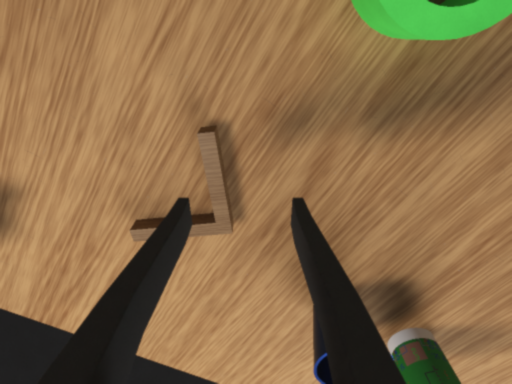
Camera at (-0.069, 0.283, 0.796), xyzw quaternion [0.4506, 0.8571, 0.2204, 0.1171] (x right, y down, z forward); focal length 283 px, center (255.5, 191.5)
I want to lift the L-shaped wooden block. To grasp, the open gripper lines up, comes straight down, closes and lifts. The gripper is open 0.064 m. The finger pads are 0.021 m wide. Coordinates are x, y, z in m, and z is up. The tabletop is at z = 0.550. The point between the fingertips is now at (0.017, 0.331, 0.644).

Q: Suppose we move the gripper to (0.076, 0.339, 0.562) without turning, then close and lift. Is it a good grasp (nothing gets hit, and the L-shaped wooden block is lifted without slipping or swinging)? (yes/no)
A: yes

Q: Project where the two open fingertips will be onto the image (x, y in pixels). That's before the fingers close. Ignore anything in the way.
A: (187, 211) and (252, 211)
